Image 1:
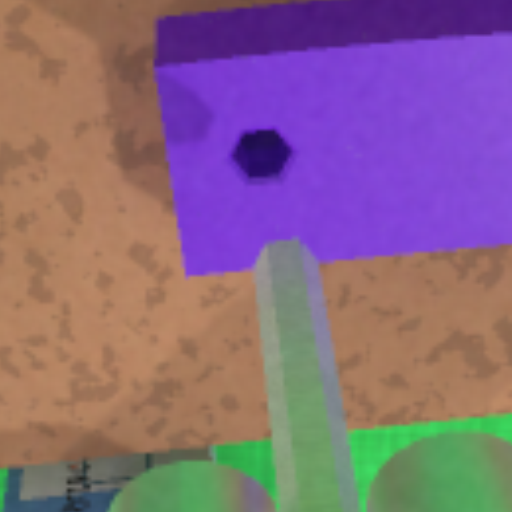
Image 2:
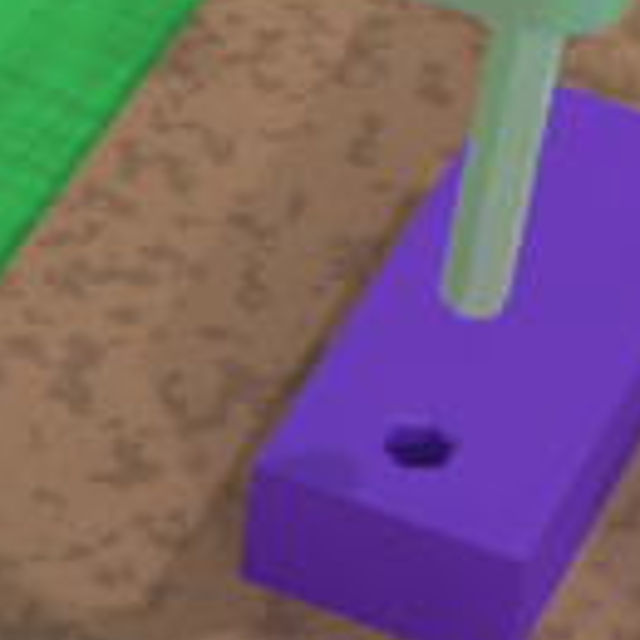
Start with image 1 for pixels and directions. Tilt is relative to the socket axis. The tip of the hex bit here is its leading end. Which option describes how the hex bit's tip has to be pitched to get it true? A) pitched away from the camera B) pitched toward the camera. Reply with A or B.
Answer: A

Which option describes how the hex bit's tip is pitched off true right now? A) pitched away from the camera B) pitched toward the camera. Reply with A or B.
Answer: B

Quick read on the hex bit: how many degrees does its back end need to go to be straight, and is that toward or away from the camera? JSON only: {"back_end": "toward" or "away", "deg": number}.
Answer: {"back_end": "toward", "deg": 2.2}

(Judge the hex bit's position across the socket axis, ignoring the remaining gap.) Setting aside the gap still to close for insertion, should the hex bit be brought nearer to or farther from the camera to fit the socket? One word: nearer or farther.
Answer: nearer

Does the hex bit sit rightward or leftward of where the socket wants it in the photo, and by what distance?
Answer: Rightward, 0.9 mm

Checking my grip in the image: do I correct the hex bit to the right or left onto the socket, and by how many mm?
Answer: Left, 0.9 mm

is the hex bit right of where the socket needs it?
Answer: yes
